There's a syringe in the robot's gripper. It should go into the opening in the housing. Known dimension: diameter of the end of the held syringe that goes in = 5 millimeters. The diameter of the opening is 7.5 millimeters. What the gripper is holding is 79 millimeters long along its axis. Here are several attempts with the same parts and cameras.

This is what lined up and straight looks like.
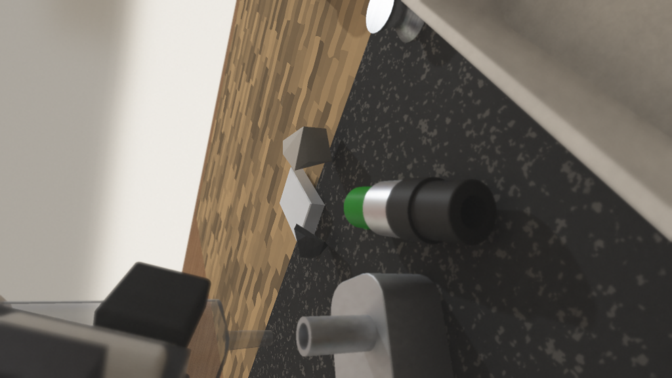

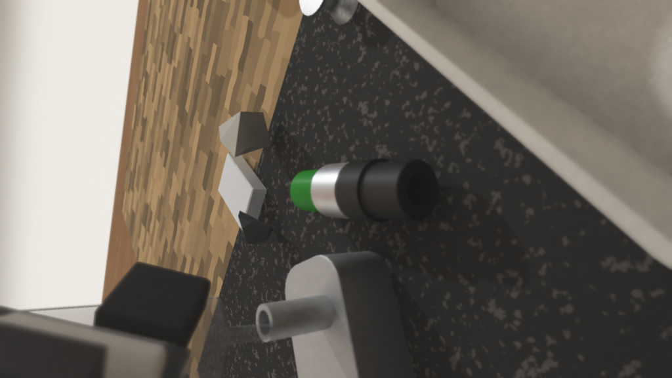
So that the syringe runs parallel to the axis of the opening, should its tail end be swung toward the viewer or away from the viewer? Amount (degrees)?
toward, 3.4°

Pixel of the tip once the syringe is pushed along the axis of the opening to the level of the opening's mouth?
(271, 330)
